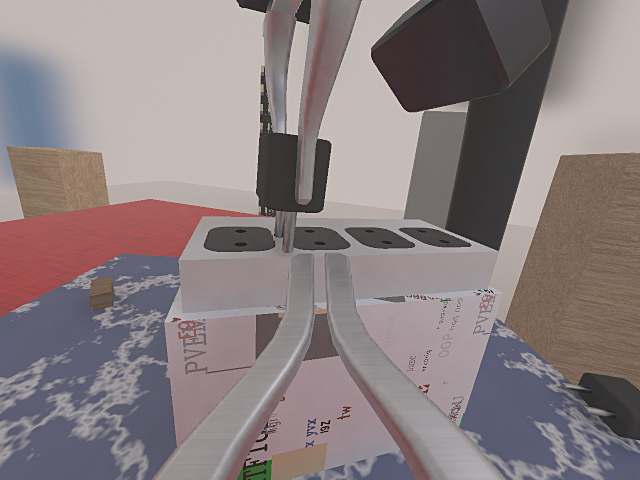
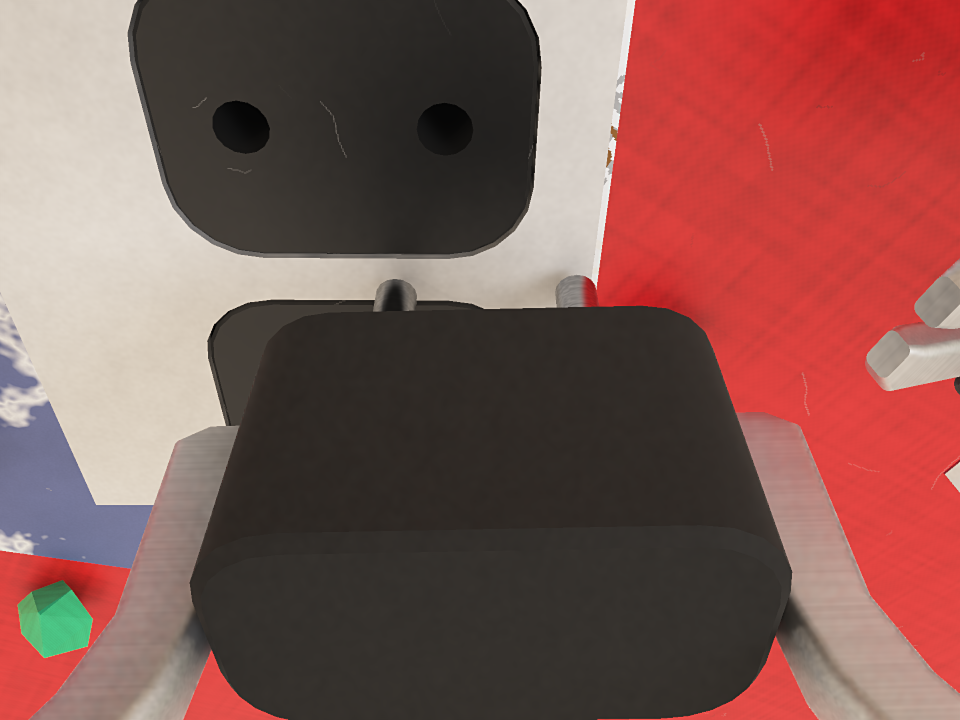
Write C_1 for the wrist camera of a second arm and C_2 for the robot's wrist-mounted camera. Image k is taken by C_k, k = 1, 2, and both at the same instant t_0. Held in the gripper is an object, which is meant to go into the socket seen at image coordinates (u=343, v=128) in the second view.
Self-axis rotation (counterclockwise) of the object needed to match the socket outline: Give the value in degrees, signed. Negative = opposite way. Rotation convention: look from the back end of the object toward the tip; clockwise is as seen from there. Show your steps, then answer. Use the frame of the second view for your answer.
Across its tip, its midline runs from (377, 293) to (594, 289)
Matched to the socket, that would run from (376, 290) to (594, 292)
So it's rolled about 2° counterclockwise
Final answer: -2
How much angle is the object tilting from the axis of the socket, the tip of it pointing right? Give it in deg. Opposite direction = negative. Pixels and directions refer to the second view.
1
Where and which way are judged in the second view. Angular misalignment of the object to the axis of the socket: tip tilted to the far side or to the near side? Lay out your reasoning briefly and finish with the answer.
Tip at (485, 291)
30 mm back along its center line: (489, 507)
If it were straight, that would be at (492, 517)
The difference has a component of 10.2 px to the near side
At about 8.06 px/mm, that's 10.2 / 8.06 = 1.3 mm
Its back end leans asin(1.3 / 30) = 2° that way, so its tip points to the far side
Final answer: far side
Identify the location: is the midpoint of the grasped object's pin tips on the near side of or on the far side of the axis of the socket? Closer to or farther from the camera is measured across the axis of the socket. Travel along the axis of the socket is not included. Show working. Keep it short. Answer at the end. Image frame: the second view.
The second view: tip at (485, 291), socket at (343, 128)
The first view: tip at (282, 243), socket at (314, 236)
Let g be the gap along the axis, d the offset away from the second view's camera, and s the offset to the right in the second view
s ≈ 15.3 mm
In the second view it looks 12.1 mm out along the axis: 0.46 g + 0.87 d - 0.18 s = 12.1
In the first view it looks -4.0 mm out along the axis: 0.95 g - 0.06 d - 0.29 s = -4.0
Solving: g = 1.5 mm, d = 16.3 mm
Final answer: far side
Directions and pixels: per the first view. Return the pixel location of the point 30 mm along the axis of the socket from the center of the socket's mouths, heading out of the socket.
(319, 174)
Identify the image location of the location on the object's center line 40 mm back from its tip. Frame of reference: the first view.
(291, 144)
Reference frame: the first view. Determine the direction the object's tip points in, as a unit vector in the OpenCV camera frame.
[-0.12, 0.96, 0.27]
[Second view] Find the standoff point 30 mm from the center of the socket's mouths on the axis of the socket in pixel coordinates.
(294, 333)
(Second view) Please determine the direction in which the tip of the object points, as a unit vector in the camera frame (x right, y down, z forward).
[0.00, -0.63, 0.78]
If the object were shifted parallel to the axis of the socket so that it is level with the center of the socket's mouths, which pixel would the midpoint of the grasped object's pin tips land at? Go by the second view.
(485, 283)
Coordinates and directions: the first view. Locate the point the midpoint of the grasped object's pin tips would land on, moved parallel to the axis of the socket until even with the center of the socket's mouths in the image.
(282, 247)
